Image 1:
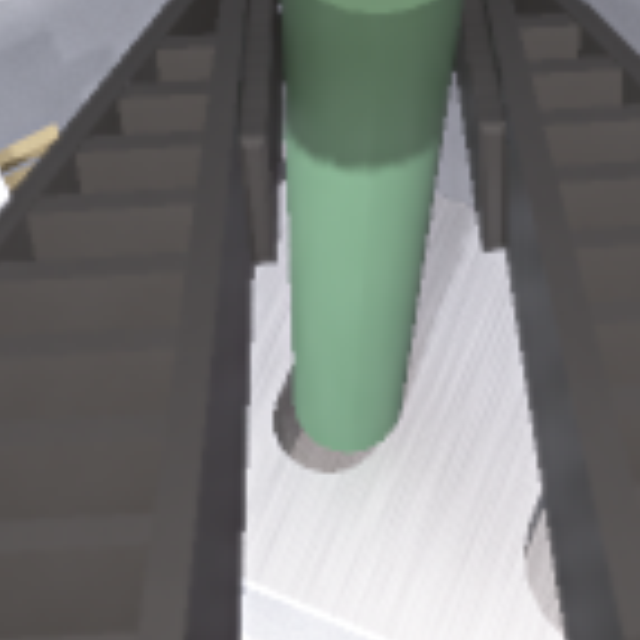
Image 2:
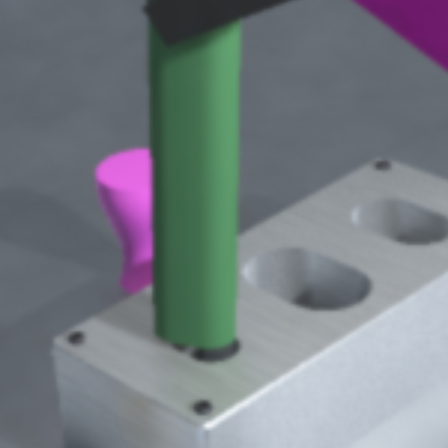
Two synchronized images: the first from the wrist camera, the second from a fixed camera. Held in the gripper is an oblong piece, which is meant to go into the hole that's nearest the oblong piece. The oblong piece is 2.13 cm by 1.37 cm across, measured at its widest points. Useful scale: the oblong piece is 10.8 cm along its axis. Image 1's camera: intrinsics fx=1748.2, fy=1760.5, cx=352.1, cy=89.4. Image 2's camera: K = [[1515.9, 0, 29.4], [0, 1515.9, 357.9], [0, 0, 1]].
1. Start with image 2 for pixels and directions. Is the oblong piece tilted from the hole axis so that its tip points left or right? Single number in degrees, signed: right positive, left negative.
-3
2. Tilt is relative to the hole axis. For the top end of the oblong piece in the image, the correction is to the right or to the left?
left
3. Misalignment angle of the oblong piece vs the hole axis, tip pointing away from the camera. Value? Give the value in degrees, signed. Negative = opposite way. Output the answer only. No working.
-2
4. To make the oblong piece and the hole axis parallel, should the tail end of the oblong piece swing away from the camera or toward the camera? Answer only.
toward
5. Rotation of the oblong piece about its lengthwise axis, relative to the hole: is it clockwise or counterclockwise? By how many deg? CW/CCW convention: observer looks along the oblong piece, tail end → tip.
25° counterclockwise
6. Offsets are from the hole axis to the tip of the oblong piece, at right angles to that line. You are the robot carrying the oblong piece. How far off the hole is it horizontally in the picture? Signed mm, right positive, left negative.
-1.6 mm
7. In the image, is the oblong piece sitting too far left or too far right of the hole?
Left
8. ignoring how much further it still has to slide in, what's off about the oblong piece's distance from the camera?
it's too far
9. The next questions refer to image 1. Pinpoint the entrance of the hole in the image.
(340, 390)
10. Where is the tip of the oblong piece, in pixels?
(347, 369)
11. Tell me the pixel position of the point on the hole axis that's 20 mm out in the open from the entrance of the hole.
(333, 332)
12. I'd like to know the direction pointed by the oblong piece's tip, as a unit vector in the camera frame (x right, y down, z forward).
[-0.02, 0.46, 0.89]
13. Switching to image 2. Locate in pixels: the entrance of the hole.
(201, 341)
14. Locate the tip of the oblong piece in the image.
(194, 332)
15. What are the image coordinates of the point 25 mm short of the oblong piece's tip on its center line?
(194, 245)
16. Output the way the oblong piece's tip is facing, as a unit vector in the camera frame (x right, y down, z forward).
[0.06, 0.85, 0.53]
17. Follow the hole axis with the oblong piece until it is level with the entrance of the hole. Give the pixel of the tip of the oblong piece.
(195, 337)
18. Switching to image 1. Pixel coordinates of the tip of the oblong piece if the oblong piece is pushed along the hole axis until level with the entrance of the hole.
(347, 374)
